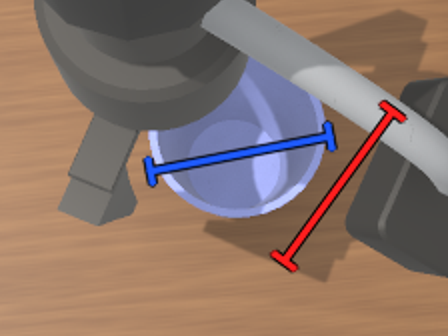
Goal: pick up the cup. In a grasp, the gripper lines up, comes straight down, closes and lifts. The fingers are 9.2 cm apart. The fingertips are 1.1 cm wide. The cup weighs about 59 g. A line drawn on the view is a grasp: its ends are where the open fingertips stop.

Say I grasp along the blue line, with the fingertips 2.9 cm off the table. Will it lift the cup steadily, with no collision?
Yes.
